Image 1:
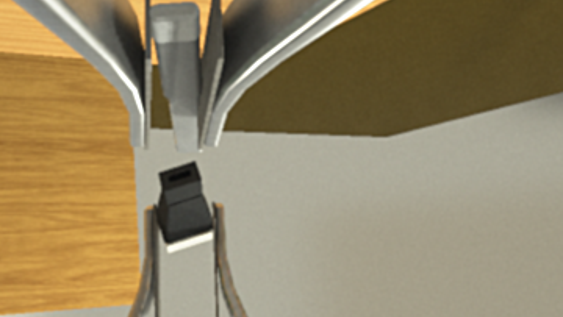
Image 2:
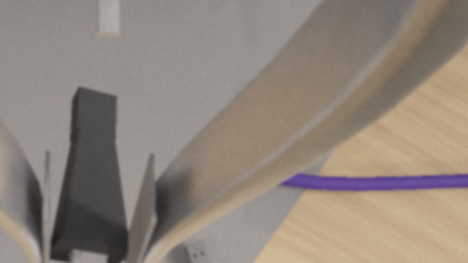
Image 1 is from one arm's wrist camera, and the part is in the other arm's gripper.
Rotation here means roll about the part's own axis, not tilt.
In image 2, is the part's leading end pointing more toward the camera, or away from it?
away

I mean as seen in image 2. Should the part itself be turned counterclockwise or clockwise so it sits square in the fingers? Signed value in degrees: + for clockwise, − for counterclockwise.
-16.7

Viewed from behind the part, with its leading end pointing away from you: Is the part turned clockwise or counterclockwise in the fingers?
clockwise

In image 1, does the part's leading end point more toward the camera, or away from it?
toward
